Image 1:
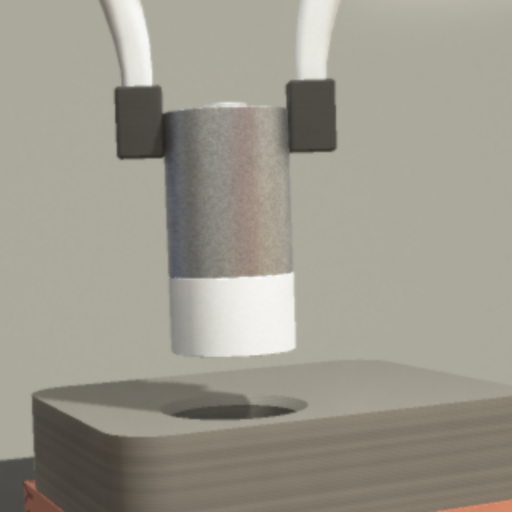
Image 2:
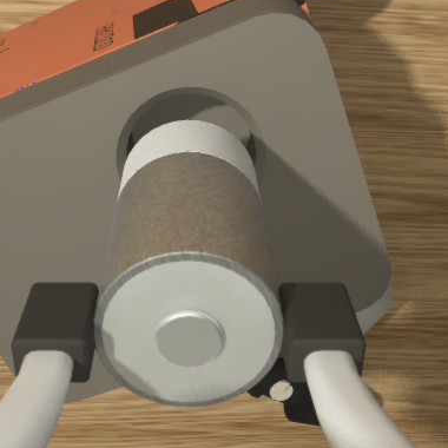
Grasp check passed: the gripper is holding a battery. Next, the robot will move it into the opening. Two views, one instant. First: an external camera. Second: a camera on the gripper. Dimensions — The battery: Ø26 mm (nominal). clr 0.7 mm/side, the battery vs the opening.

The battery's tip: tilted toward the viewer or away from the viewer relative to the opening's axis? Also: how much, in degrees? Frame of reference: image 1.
0°
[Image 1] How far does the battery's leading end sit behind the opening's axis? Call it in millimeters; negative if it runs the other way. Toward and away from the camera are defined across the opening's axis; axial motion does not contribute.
-0.2
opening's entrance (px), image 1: [233, 406]
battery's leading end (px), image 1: [233, 350]
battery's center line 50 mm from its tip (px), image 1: [225, 110]
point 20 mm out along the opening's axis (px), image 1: [229, 311]
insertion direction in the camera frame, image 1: [0.04, 1.00, 0.04]
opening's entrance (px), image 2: [191, 161]
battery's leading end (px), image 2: [189, 183]
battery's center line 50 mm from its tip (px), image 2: [188, 336]
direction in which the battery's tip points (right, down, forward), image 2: [0.00, -0.52, 0.86]
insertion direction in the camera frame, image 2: [0.00, -0.52, 0.85]
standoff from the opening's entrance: 11.8 mm
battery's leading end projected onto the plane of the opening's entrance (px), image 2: [189, 160]
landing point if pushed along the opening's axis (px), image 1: [235, 406]
